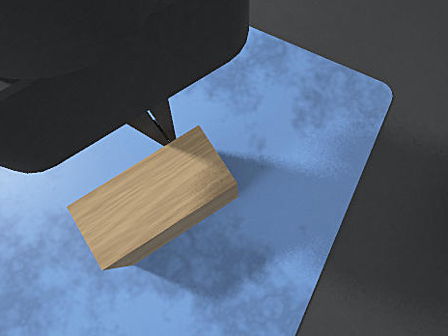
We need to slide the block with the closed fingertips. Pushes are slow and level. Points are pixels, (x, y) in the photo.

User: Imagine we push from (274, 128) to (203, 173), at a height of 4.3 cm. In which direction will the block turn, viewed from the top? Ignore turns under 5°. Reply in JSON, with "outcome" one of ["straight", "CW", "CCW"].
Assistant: {"outcome": "straight"}
